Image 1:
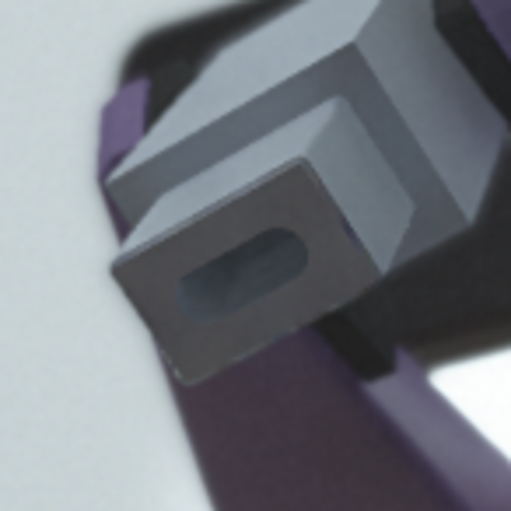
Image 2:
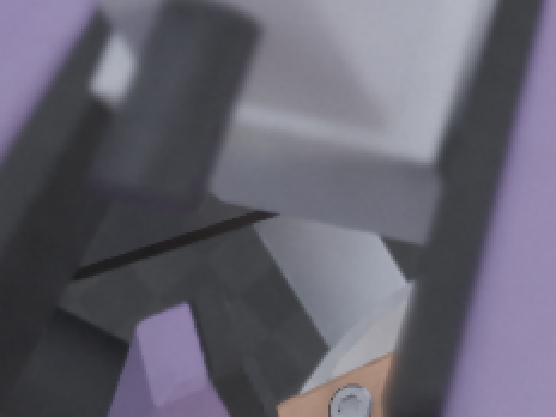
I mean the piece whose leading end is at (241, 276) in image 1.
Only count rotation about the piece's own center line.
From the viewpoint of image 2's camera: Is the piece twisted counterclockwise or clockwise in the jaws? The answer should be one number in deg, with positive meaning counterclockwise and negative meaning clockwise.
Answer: -6.1
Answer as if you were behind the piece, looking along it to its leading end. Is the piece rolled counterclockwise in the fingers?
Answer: no
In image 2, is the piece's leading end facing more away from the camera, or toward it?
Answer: away
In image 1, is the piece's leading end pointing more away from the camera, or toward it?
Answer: toward
